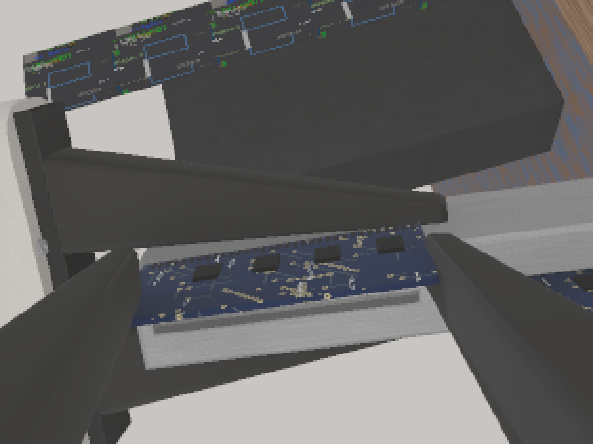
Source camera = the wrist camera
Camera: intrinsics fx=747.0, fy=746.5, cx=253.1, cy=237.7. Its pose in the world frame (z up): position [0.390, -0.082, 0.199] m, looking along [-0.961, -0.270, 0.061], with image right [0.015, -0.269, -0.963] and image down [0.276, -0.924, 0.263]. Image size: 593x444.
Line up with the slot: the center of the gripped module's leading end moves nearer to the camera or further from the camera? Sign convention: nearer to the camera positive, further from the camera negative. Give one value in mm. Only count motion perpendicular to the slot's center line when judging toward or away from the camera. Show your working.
Leading end at (278, 246), slot at (284, 313)
Gap along the axis ≈ 6.8 mm
Pushed straight in, it lands at (278, 238)
Its miss has a component of 74.7 px nearer to the camera
Scale that way ≈ 3.65 px/mm
Offset = 74.7 / 3.65 = 20.5 mm
So: -20.5

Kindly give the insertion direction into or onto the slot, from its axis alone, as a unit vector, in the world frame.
[-1.00, 0.00, -0.04]

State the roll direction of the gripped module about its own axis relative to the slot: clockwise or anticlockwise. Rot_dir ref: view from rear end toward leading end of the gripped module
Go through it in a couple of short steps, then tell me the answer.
Across its leading end, its midline runs from (150, 266) to (414, 225)
Matched to the slot, that would run from (148, 260) to (415, 232)
So it's rolled about 3° anticlockwise
So: Anticlockwise

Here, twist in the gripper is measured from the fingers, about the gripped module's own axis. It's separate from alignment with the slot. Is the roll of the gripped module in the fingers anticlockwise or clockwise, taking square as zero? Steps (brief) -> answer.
Across its leading end, its midline runs from (150, 266) to (414, 225)
Square in the fingers, that would run from (147, 249) to (415, 244)
So it's rolled about 8° anticlockwise
So: Anticlockwise

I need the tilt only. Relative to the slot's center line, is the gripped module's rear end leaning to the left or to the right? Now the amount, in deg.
5 degrees left

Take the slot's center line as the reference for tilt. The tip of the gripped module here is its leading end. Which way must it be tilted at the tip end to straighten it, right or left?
left

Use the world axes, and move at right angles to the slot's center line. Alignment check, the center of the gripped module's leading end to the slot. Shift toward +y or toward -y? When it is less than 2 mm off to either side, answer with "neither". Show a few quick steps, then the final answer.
Move to the right ≈ 0.9 mm, along [0.04, -0.22, -0.97]
Move further from the camera ≈ 20.5 mm, along [-0.01, -0.97, 0.22]
y: 0.9 × -0.22 + 20.5 × -0.97 = -20.1 mm
So: -y

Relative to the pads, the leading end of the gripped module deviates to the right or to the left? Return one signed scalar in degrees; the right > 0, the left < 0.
+5

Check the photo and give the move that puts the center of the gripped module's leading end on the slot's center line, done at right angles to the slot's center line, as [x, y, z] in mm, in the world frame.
[-0.1, -20.1, 3.7]
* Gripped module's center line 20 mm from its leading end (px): (272, 277)
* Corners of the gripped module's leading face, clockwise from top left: (149, 263), (414, 222), (415, 229), (151, 269)
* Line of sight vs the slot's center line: 22 degrees
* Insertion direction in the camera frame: [0.02, -0.29, 0.96]
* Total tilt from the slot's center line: 5 degrees
